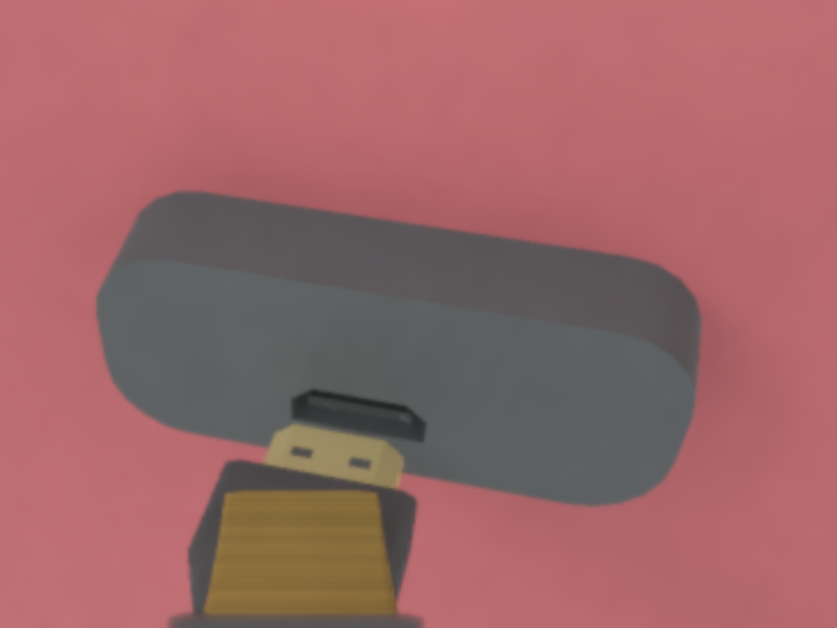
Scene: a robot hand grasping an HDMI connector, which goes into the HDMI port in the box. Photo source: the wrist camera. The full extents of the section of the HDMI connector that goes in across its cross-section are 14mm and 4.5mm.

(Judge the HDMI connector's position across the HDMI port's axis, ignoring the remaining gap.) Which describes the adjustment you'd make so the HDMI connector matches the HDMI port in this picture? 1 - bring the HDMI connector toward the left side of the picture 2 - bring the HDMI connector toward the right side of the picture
2
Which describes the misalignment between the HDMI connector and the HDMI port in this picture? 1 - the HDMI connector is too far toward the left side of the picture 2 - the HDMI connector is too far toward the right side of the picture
1
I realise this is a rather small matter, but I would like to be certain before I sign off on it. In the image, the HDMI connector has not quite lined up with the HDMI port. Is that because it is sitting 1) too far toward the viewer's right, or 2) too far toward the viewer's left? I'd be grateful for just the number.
2
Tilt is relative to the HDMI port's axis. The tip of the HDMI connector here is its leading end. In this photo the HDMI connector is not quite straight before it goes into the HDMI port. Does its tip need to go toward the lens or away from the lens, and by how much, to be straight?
Toward the lens, 6°
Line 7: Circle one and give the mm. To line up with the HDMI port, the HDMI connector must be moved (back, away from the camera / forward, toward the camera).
Forward, toward the camera, 2.6 mm
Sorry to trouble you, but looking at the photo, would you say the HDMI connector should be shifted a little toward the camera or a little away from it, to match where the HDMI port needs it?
toward
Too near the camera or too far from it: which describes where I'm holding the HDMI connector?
Too far from it.
